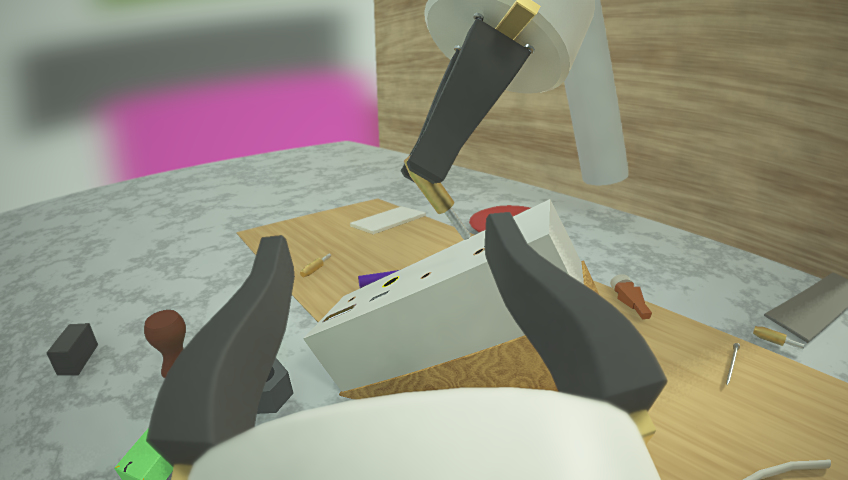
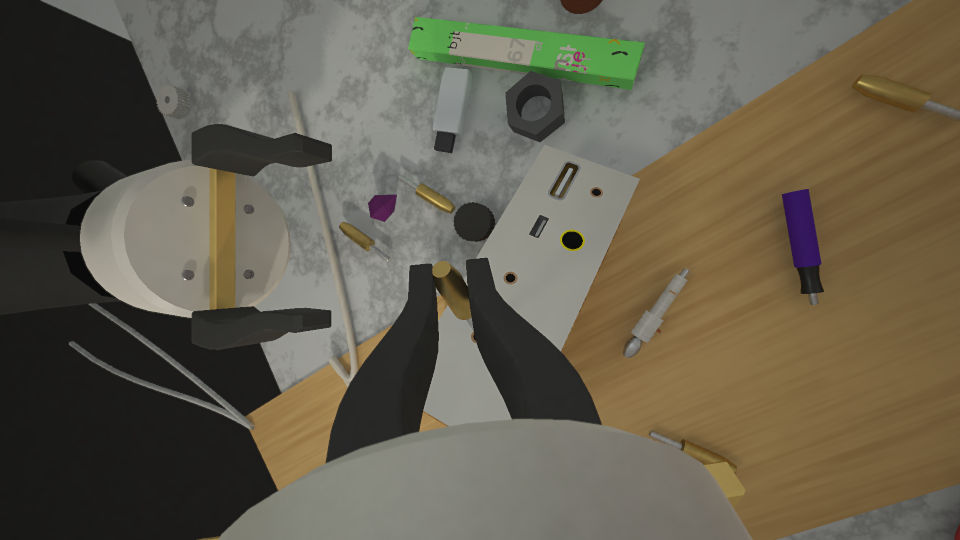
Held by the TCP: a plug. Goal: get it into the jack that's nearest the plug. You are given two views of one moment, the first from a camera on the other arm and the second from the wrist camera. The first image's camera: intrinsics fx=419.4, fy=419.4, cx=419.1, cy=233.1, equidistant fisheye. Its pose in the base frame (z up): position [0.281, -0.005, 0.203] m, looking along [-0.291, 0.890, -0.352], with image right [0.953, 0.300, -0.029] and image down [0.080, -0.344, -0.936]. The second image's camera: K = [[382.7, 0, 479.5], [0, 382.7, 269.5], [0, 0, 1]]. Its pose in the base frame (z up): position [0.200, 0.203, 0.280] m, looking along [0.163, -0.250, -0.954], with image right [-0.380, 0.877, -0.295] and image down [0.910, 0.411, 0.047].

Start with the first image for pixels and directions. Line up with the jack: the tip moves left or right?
Right
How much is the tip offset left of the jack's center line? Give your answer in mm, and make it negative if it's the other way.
1.4
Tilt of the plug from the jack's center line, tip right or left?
Right
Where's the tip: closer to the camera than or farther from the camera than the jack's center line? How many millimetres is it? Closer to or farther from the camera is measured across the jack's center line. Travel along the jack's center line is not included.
0.3 mm closer
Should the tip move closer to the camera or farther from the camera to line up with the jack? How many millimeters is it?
0.3 mm farther
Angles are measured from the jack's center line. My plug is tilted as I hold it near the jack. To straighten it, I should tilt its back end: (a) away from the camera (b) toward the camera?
a
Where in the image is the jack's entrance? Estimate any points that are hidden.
(479, 251)
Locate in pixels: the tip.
(467, 237)
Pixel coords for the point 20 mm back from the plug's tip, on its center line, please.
(443, 204)
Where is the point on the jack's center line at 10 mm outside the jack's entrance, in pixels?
(468, 233)
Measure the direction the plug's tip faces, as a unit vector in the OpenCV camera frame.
[0.57, 0.75, 0.33]
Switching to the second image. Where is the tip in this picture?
(476, 327)
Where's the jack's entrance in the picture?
(478, 336)
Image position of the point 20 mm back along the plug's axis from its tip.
(463, 306)
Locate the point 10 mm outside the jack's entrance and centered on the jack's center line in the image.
(476, 329)
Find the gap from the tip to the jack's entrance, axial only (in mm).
8.5
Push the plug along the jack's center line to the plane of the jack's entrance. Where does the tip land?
(478, 333)
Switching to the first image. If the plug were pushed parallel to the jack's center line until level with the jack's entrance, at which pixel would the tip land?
(476, 253)
